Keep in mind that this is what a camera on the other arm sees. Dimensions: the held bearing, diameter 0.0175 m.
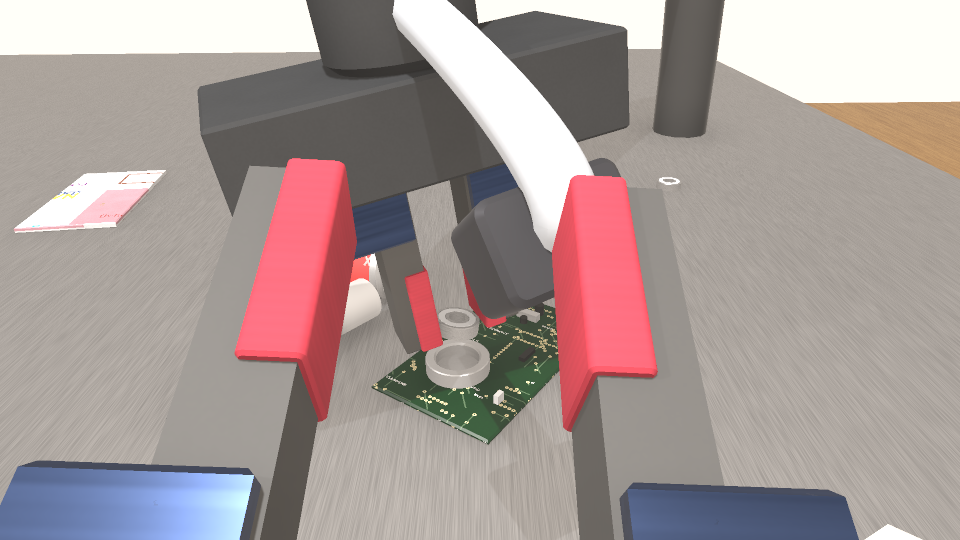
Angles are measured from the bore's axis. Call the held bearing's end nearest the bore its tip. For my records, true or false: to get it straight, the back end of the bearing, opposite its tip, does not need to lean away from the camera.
True
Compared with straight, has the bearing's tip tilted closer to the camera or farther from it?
Closer to the camera.
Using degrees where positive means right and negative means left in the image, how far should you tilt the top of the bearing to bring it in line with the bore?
-8°
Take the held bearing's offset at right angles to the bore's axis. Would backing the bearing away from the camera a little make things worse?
No
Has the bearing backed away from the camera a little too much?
No
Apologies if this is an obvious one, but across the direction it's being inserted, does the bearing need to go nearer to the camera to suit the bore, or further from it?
further
